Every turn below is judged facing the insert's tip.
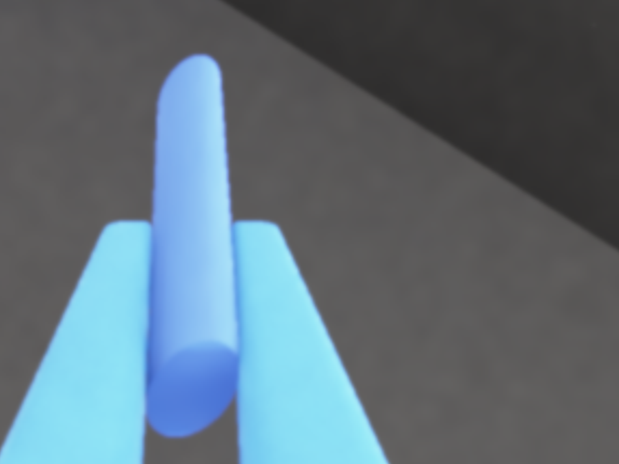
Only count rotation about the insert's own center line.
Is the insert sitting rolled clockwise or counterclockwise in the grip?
Counterclockwise
